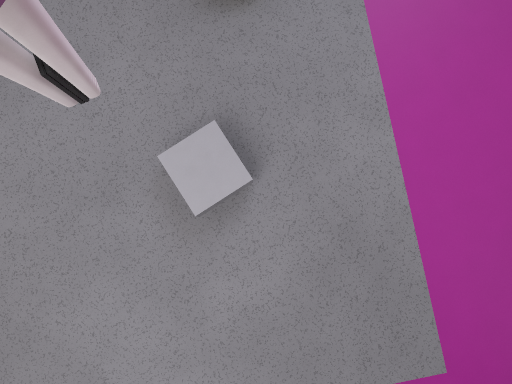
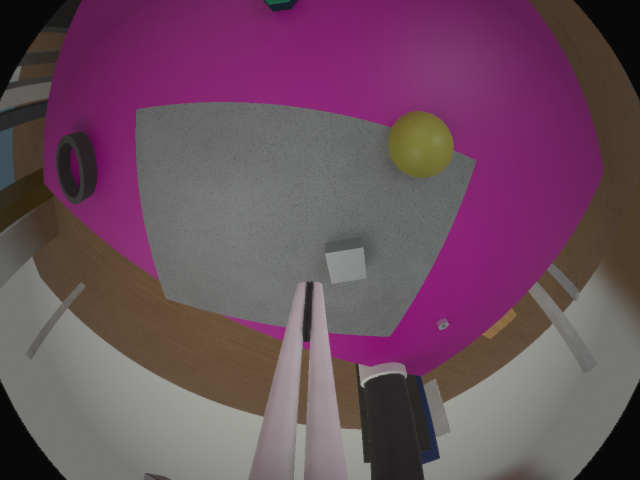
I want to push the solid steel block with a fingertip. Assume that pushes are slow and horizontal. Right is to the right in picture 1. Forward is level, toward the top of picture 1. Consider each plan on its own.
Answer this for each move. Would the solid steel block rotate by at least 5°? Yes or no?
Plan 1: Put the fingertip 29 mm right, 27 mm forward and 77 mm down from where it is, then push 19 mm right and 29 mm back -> Yes
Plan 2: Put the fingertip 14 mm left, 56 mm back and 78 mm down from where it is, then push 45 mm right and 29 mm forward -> No
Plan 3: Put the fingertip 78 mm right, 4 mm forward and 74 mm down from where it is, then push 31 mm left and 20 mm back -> No
